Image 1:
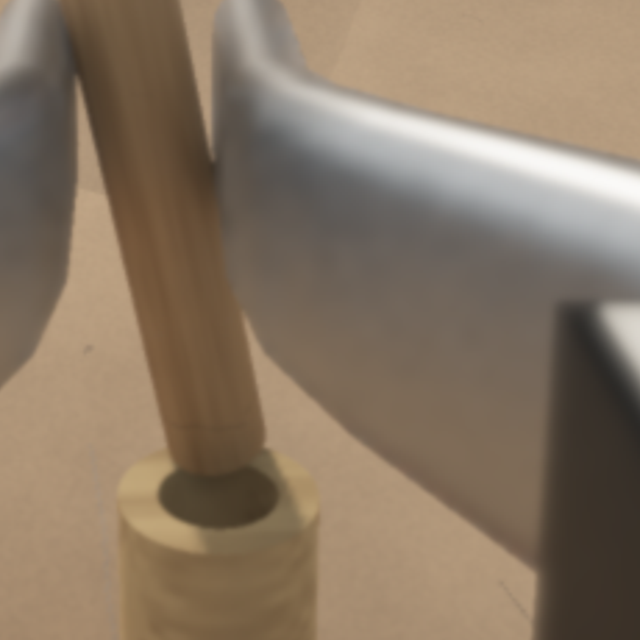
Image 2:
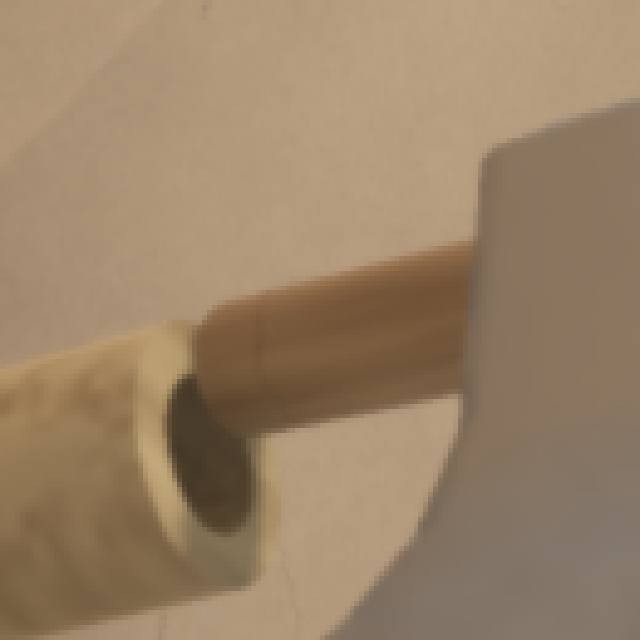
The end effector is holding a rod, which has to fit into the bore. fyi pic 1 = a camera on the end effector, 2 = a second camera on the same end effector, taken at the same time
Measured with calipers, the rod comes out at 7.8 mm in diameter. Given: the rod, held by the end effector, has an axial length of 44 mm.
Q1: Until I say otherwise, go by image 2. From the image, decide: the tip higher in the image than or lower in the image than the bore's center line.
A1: higher

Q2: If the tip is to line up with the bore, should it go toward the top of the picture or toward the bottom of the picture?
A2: down

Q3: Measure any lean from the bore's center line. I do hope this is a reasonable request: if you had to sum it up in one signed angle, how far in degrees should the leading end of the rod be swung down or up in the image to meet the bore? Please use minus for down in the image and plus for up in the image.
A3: -2°

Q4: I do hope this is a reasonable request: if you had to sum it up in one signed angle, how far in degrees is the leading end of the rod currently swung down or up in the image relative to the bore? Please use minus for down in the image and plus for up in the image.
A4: +2°

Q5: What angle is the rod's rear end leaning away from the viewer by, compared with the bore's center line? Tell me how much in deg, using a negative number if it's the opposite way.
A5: -15

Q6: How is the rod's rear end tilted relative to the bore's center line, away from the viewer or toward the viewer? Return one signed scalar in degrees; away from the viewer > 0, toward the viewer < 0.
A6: -15

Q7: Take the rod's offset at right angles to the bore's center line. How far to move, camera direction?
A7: 4 mm toward the camera.

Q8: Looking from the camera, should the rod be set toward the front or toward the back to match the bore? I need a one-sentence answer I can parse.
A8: It should be set toward the front.

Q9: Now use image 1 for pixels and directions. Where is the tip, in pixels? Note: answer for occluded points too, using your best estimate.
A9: (216, 439)

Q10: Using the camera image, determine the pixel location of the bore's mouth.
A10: (218, 493)

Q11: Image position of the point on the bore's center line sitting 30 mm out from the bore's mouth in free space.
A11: (218, 111)

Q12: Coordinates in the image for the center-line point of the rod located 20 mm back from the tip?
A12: (170, 231)

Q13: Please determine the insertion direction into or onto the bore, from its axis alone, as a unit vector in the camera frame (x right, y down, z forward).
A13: [0.02, 0.96, 0.29]

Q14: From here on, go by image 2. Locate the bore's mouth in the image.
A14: (210, 454)

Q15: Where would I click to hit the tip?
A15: (243, 369)

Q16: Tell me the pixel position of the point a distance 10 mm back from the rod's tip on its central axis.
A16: (378, 337)

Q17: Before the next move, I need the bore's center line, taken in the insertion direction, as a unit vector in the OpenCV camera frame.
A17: [-0.90, 0.25, 0.35]

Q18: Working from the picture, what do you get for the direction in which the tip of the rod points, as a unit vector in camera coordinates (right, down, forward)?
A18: [-0.79, 0.20, 0.58]

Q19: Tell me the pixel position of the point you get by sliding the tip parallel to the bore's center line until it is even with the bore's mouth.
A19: (225, 374)

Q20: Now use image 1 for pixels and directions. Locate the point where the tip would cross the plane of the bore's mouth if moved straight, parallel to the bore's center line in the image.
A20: (216, 452)

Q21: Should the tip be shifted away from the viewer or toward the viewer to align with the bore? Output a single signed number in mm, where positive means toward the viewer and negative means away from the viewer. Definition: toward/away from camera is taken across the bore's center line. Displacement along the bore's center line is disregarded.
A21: 6

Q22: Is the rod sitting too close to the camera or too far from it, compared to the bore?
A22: Too far
